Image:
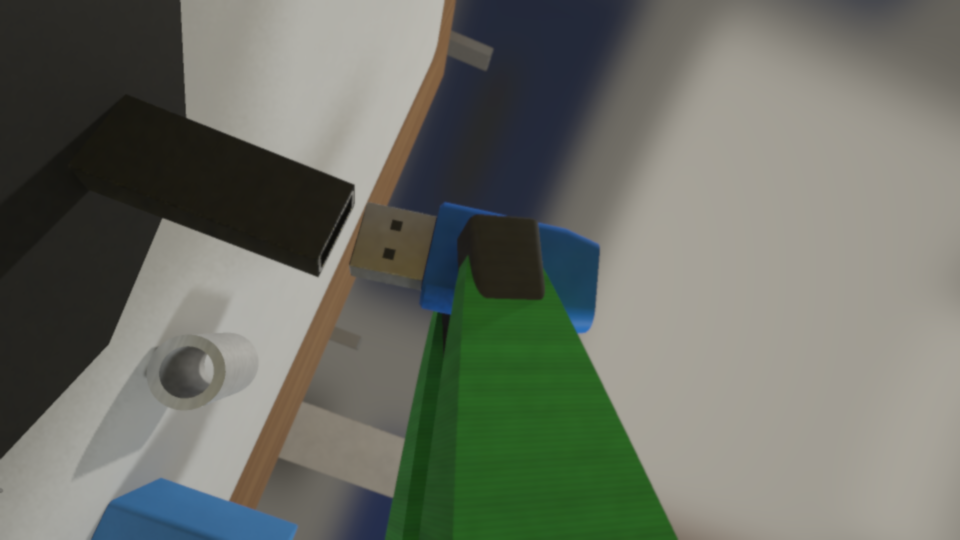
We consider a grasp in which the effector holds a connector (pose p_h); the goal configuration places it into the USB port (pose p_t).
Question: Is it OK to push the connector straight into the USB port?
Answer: Not yet. Swing the connector's rear end 9 degrees toward the bottom of the picture, pivoting on its tip. Then push it straight in.
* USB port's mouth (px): x=336, y=231
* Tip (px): x=358, y=238
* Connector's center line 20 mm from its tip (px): x=477, y=263
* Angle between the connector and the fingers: 77 degrees
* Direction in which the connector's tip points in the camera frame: [-0.98, -0.21, -0.06]
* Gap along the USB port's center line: 4 mm
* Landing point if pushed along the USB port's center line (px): x=337, y=230
